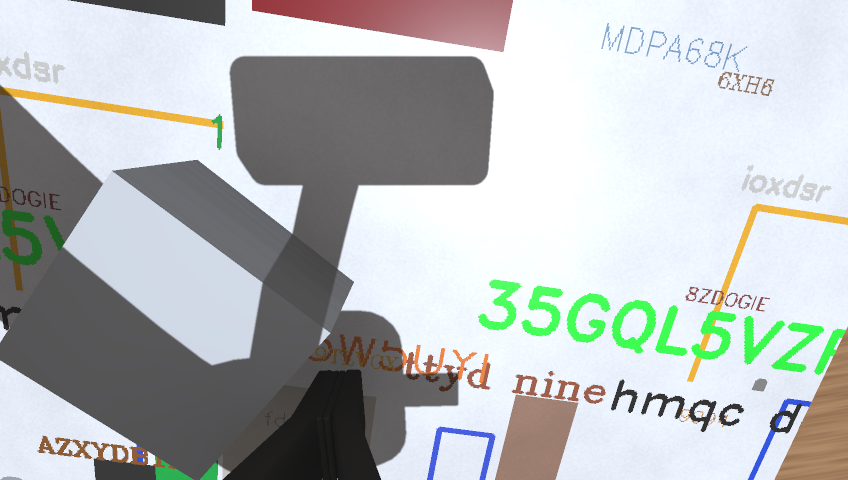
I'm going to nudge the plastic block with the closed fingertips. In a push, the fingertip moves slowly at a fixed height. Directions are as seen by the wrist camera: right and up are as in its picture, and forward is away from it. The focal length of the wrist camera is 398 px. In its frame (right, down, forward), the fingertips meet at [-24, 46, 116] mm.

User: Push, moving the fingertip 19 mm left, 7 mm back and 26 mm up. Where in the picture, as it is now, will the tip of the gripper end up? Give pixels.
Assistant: [265, 314]

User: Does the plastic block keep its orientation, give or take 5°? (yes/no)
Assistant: no

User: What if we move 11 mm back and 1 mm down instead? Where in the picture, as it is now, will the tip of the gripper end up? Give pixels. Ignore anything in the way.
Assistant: [333, 419]
